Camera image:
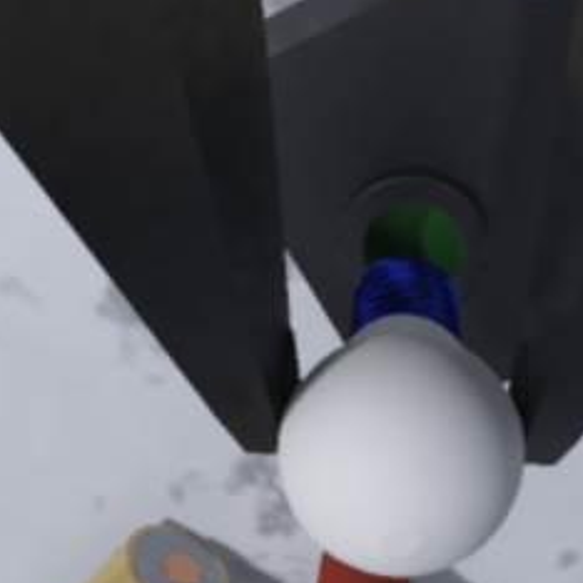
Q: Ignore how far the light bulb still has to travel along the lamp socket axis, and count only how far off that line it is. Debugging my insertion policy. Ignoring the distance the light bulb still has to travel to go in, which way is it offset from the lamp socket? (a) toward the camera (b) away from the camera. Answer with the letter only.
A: a
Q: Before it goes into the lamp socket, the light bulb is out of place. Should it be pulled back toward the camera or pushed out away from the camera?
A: Pushed out
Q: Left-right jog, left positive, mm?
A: -0.8 mm
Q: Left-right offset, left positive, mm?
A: 0.8 mm
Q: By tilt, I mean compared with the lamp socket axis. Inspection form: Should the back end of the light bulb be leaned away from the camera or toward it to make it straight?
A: The back end should be leaned 6° toward the camera.
